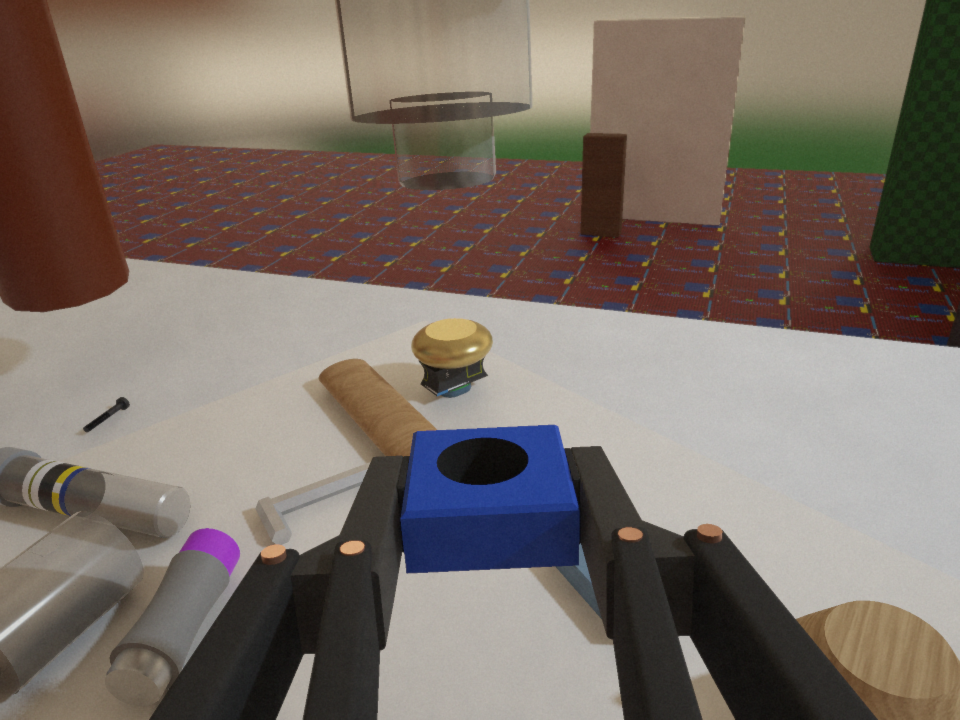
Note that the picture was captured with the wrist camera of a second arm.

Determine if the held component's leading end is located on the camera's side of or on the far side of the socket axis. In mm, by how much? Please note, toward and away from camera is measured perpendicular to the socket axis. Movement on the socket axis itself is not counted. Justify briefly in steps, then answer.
Tip at [447, 180], socket at [482, 459]
Gap along the axis ≈ 66.4 mm
Pushed straight in, it lands at [464, 447]
Its miss has a component of 13.6 px away from the camera
Scale that way ≈ 2.03 px/mm
Offset = 13.6 / 2.03 = 6.7 mm
Answer: far side, 6.7 mm
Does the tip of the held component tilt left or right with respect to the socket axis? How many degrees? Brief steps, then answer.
Tip at [447, 180]
30 mm back along its center line: [435, 28]
If it were straight, that would be at [437, 28]
The difference has a component of 2.6 px left
At about 4.99 px/mm, that's 2.6 / 4.99 = 0.5 mm
Its rear end leans asin(0.5 / 30) = 1° that way, so its tip points right
Answer: right, 1°
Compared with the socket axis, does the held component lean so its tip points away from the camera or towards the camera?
away
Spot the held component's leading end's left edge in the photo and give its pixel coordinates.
[401, 183]
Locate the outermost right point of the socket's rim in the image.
[528, 457]
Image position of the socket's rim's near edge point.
[484, 484]
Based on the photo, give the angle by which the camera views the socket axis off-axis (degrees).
59°
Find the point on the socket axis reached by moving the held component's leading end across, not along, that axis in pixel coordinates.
[468, 184]
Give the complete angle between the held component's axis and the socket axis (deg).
2°
